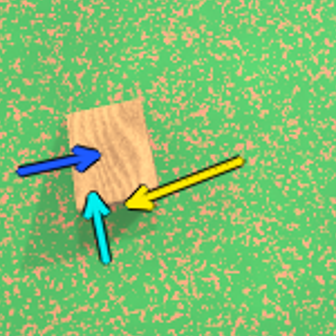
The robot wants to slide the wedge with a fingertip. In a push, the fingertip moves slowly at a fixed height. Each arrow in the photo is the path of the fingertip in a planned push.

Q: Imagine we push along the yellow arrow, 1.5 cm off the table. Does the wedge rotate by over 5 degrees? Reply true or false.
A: true
